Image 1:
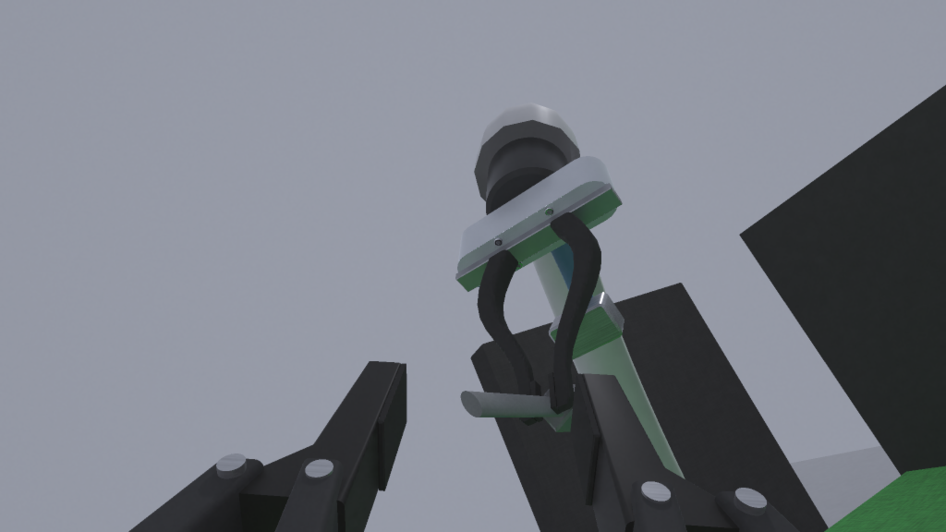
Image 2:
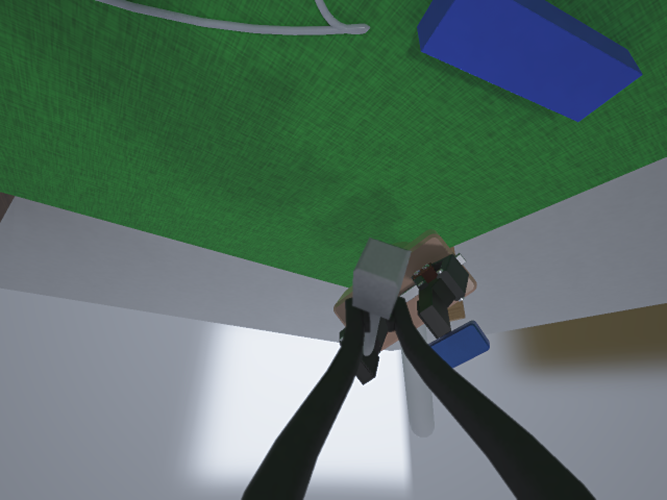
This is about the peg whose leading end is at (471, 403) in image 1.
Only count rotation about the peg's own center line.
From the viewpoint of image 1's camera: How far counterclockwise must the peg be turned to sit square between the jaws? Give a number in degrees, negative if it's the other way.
-25
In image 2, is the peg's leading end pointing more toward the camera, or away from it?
Away
